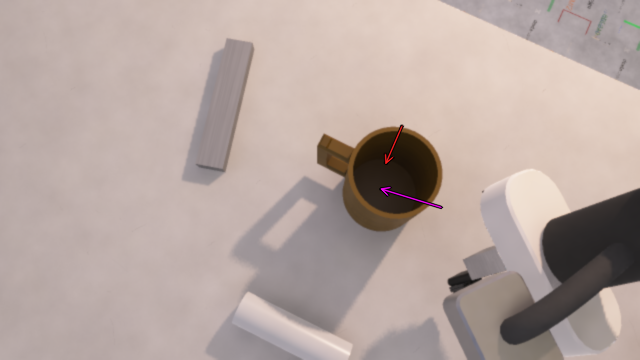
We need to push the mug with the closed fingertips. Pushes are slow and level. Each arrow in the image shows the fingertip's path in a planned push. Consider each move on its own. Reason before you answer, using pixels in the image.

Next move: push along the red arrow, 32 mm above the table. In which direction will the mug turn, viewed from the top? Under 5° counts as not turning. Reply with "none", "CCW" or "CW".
Center of mass: [379, 181]
Path: [402, 126] to [385, 163]
Looking along the push, its line passes 1 mm right of the center of mass.
That leaves almost no lever to turn it.
Answer: none

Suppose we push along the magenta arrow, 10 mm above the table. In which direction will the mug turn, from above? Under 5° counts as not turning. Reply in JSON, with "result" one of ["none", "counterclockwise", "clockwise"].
Center of mass: [379, 181]
Path: [441, 207] to [381, 189]
Looking along the push, its line passes 1 mm right of the center of mass.
That leaves almost no lever to turn it.
Answer: {"result": "none"}
